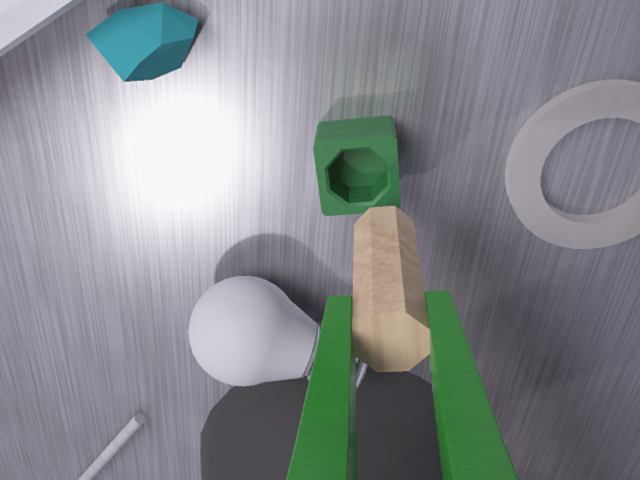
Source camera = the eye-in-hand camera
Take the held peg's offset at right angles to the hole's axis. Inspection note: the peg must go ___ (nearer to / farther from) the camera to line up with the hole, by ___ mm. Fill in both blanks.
Nearer to, 10 mm

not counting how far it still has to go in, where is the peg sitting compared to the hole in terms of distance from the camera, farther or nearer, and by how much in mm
farther, 10 mm

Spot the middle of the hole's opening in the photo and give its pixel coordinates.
(357, 177)

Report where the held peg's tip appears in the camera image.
(384, 232)

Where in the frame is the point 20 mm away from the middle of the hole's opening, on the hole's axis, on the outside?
(357, 216)

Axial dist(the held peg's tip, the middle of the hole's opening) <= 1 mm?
No

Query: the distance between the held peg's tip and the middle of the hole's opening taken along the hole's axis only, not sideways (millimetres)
11

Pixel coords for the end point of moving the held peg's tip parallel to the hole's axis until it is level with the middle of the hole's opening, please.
(382, 211)
